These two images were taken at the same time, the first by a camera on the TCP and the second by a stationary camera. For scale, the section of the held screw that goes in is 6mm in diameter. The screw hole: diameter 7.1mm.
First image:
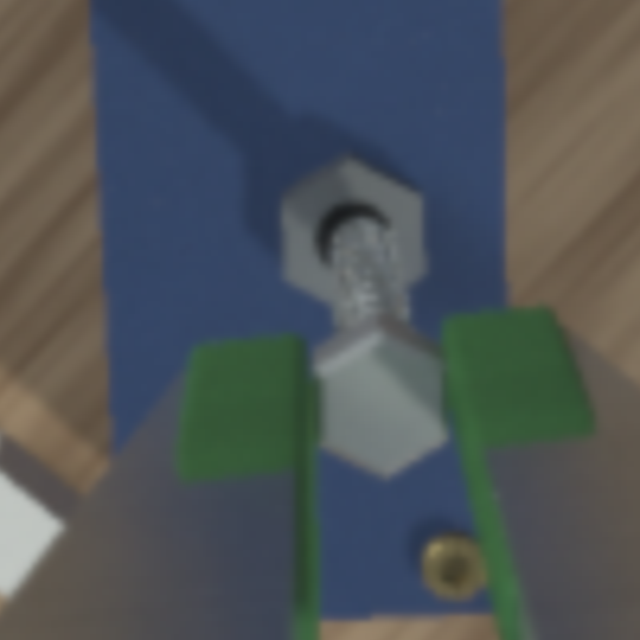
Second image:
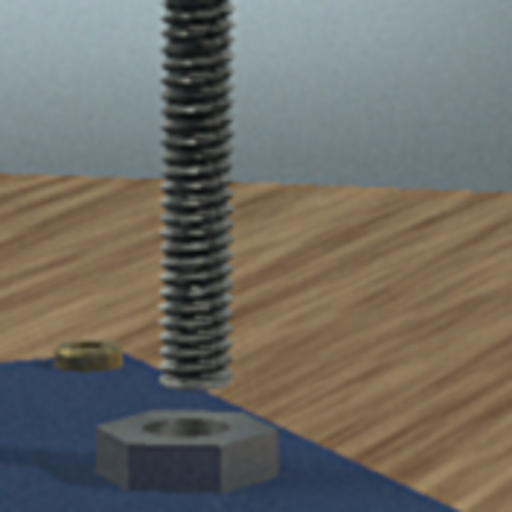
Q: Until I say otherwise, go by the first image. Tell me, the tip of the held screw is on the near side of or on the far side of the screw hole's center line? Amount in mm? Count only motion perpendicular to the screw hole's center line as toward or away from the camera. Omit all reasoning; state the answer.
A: 0.1 mm to the far side
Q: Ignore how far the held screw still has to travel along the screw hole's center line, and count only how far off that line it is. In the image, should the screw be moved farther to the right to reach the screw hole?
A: No
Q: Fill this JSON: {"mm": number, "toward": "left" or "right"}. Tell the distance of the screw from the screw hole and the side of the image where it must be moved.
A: {"mm": 0.7, "toward": "left"}
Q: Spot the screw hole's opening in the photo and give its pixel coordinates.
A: [353, 239]
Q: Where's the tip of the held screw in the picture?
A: [363, 249]
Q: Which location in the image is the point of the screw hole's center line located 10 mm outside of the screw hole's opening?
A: [356, 269]
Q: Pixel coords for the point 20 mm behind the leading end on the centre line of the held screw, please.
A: [371, 317]
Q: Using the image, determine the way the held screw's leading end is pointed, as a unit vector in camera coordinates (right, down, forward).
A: [-0.04, -0.18, 0.98]
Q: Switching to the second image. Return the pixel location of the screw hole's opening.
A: [186, 427]
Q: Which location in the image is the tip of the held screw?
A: [195, 383]
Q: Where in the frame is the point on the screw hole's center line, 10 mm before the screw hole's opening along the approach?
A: [187, 303]
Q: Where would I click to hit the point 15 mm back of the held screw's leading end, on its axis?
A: [196, 195]
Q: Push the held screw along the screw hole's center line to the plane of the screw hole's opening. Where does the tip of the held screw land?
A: [195, 427]
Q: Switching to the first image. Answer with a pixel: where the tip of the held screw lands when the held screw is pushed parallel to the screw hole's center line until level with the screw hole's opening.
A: [362, 239]
